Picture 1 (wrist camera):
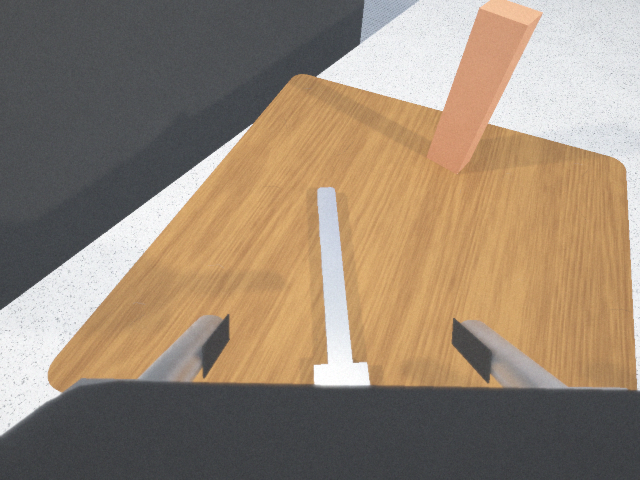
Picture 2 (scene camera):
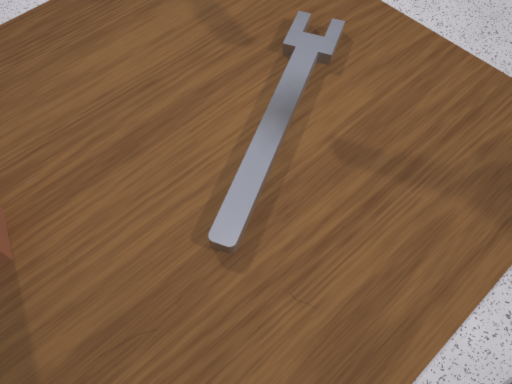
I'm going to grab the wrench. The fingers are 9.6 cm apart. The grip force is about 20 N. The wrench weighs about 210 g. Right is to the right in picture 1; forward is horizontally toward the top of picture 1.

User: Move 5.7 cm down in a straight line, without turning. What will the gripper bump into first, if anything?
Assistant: Nothing
